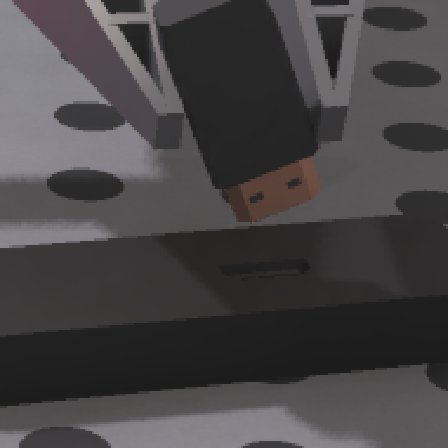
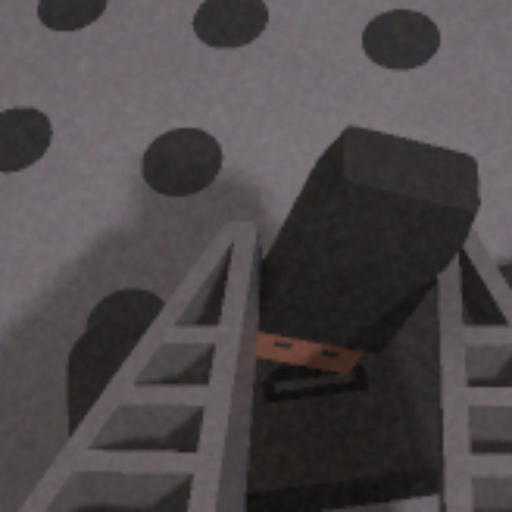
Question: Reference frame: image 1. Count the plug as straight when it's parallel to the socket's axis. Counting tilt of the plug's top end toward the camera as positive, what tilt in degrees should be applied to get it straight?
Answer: -13°
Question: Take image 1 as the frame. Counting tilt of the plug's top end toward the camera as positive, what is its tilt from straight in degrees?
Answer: 13°
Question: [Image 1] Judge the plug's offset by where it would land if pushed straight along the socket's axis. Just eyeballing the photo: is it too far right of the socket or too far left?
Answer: It's too far right.
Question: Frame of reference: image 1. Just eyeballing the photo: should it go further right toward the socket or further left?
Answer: It should go further left.
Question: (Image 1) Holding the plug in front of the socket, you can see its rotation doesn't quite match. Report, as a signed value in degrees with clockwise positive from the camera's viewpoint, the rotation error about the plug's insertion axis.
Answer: +8 degrees
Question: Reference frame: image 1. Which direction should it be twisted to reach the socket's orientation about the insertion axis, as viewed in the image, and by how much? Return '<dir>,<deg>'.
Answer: counterclockwise,8
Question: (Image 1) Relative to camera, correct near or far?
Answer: Near
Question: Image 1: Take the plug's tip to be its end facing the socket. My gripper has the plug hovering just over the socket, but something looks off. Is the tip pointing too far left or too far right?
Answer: Too far right.
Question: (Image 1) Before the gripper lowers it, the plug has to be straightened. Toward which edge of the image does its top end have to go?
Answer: Right
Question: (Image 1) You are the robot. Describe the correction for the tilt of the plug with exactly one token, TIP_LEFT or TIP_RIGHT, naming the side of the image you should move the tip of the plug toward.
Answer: TIP_LEFT
